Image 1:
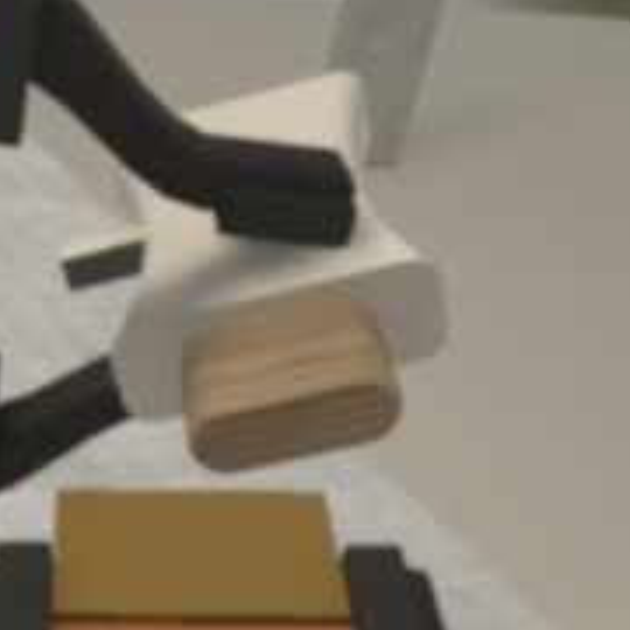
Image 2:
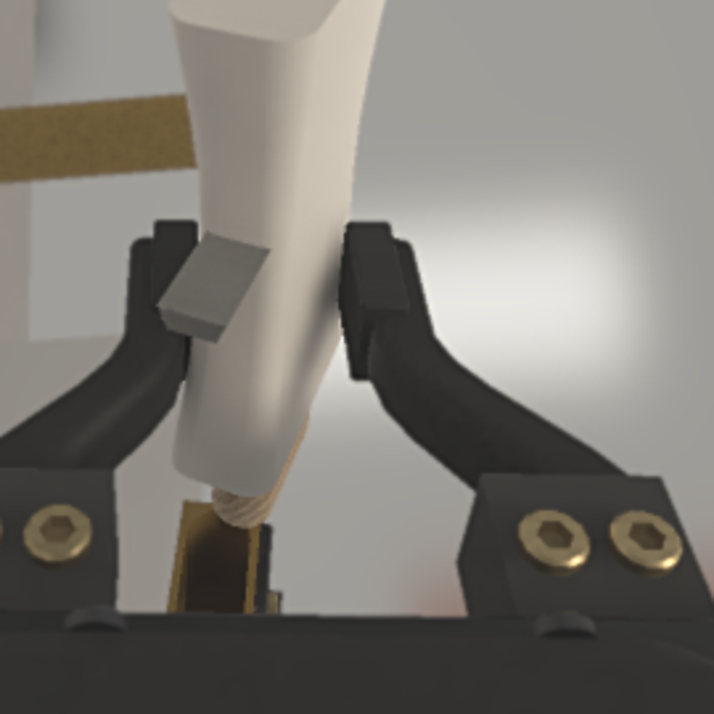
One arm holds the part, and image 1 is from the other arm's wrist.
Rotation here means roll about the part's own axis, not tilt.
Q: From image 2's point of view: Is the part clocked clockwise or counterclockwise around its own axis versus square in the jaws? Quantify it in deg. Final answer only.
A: clockwise, 23 degrees
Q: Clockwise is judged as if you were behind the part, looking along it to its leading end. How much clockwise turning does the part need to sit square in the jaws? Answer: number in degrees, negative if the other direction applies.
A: -23
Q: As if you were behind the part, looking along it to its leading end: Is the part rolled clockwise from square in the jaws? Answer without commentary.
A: yes
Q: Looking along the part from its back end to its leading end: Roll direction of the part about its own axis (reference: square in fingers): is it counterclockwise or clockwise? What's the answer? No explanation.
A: clockwise
